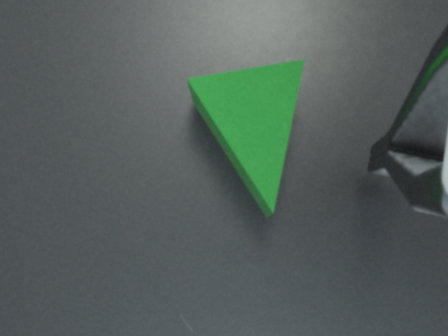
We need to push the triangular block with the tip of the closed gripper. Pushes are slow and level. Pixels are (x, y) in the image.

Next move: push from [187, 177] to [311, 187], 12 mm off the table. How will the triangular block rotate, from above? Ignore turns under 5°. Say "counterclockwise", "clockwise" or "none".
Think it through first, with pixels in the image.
In the image, it goes mostly right.
The center of mass is at [252, 125].
The push's line passes below the center of mass.
Pushing right, below the center of mass, turns it counterclockwise.
Answer: counterclockwise
